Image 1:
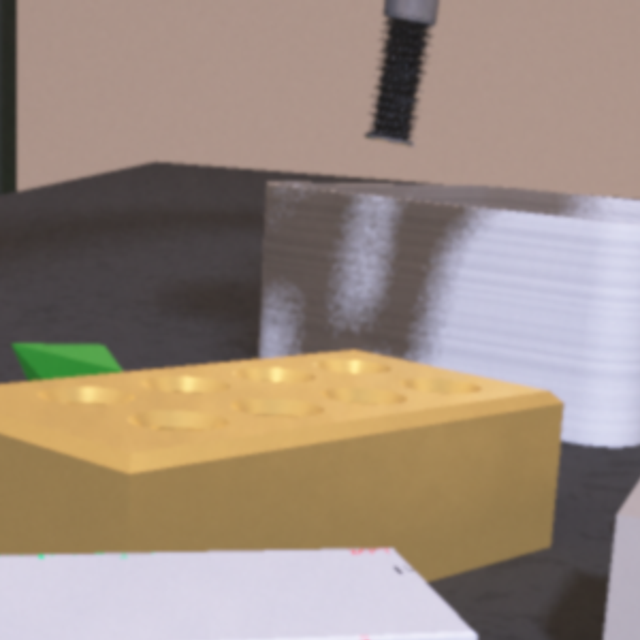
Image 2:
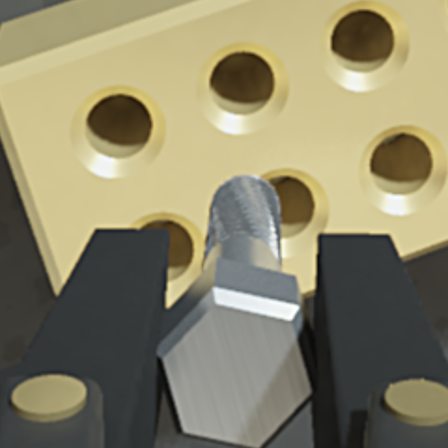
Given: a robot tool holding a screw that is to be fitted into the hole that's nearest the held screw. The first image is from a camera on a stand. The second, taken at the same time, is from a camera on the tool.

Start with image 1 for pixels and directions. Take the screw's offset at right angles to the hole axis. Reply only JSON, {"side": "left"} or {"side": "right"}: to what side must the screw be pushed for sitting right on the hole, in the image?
{"side": "left"}

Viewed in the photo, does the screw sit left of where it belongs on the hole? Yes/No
No

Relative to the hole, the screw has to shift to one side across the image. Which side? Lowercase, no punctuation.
left

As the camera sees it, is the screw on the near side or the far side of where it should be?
the far side

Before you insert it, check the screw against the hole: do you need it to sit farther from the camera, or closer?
Closer

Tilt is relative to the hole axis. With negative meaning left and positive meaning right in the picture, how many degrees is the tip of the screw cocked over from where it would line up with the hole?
-6°
